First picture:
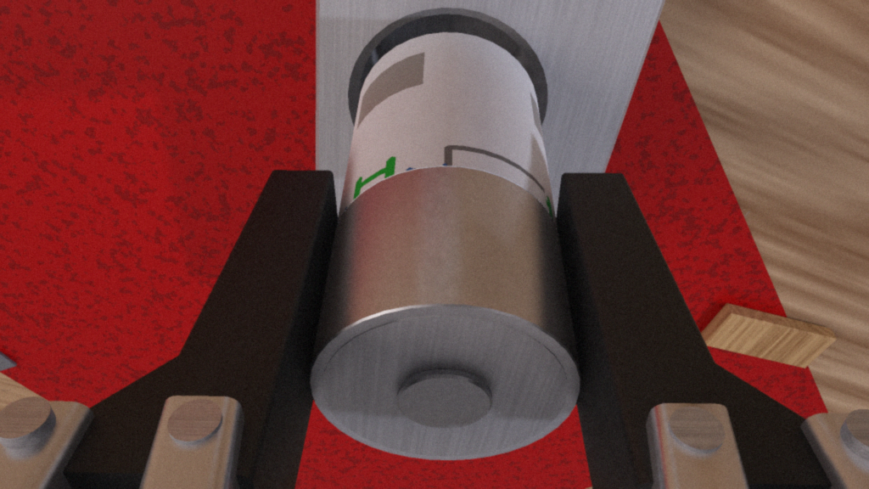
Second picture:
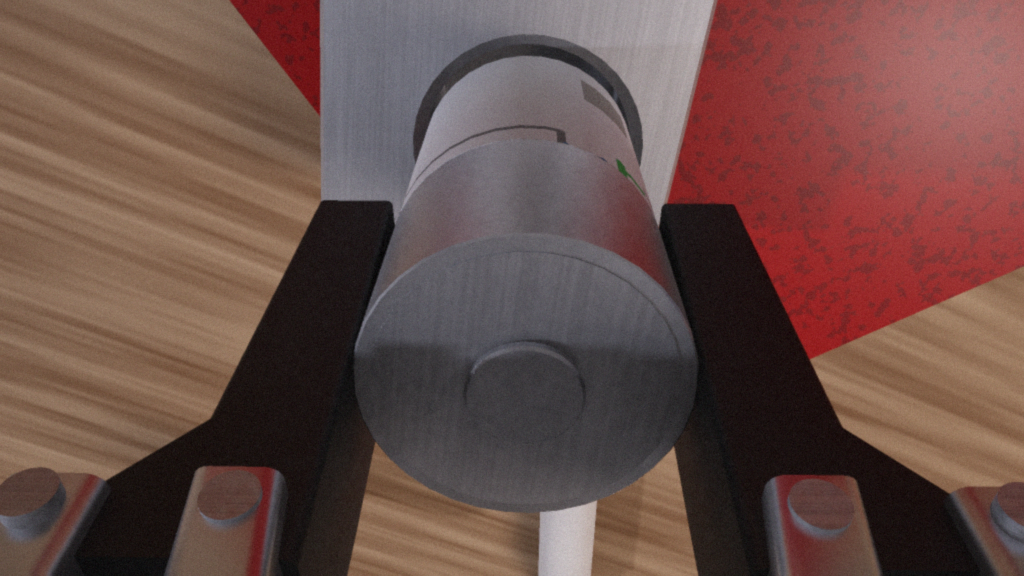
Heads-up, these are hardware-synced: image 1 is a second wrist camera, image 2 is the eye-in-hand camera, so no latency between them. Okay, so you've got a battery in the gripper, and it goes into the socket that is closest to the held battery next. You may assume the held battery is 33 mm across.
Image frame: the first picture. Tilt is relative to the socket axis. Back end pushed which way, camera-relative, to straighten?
Toward the camera.

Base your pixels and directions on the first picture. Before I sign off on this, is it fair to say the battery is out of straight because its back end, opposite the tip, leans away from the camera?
Yes

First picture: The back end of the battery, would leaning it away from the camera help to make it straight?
No
